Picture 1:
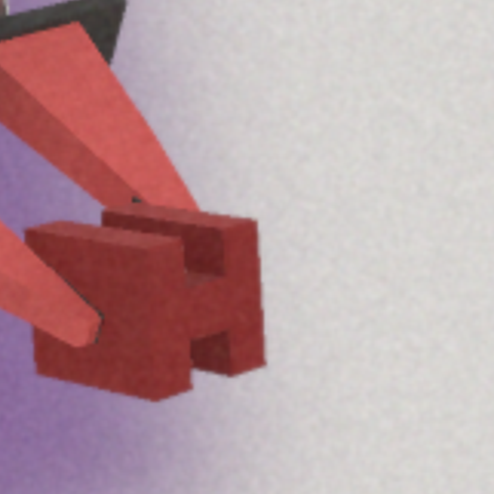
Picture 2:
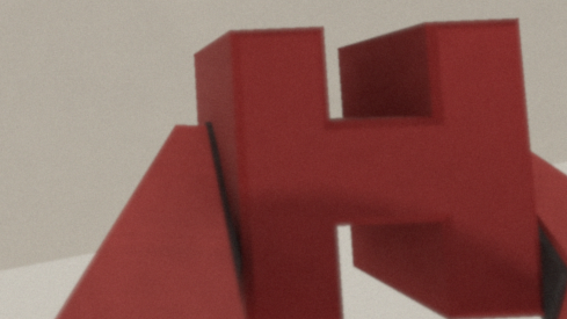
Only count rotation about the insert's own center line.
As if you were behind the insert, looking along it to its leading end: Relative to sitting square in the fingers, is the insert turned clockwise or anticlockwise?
anticlockwise
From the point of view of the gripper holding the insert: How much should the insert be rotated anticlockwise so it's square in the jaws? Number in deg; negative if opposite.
-4.4
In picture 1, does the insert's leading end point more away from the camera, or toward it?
toward
